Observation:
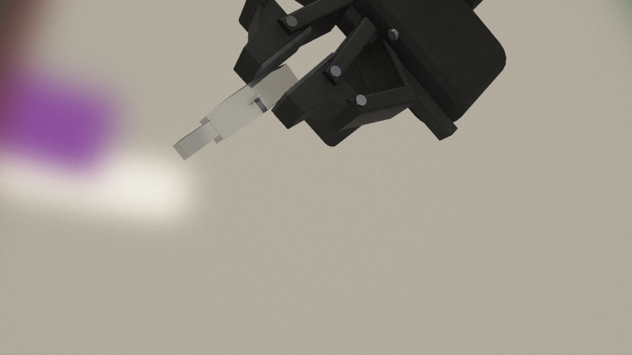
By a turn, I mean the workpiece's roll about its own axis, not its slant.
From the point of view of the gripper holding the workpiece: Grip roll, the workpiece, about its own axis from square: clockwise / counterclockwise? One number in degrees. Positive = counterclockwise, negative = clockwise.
8
